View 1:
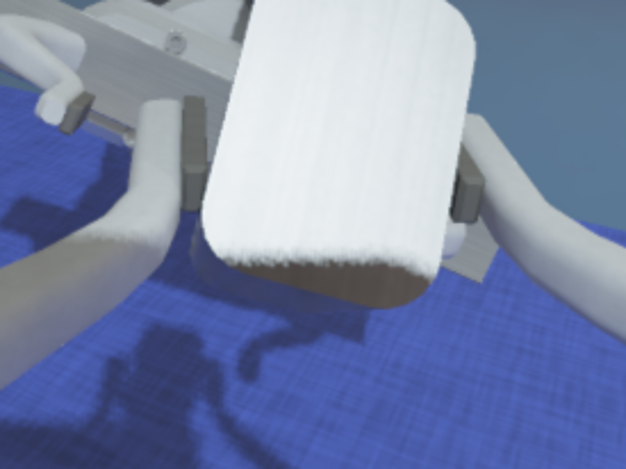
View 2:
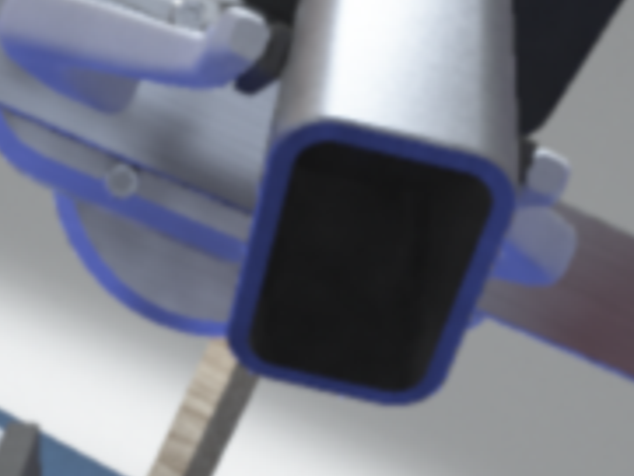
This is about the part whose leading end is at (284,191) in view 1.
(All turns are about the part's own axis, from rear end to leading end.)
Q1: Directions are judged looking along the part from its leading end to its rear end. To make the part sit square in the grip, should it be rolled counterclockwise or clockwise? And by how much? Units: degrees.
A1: clockwise, 12 deg
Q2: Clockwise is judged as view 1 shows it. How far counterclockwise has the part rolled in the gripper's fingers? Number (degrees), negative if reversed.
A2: -12
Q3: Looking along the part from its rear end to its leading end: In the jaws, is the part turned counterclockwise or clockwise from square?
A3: clockwise
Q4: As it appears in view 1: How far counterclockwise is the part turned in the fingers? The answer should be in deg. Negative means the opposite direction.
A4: -12
